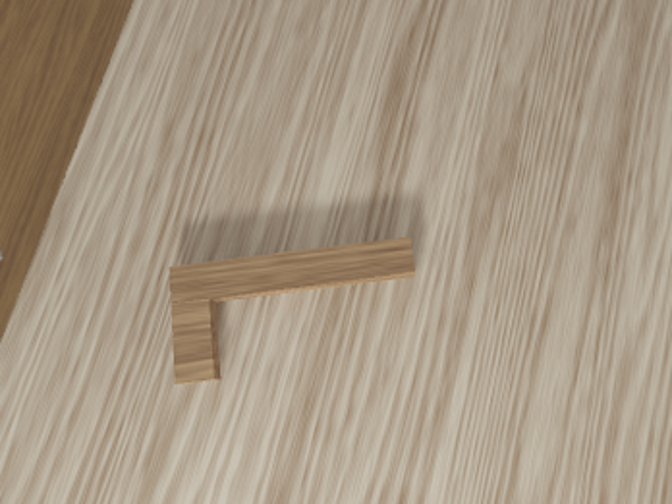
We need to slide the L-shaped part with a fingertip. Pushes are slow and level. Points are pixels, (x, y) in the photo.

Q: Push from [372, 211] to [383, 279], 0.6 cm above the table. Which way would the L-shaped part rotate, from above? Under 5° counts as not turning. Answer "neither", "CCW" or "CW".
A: CW
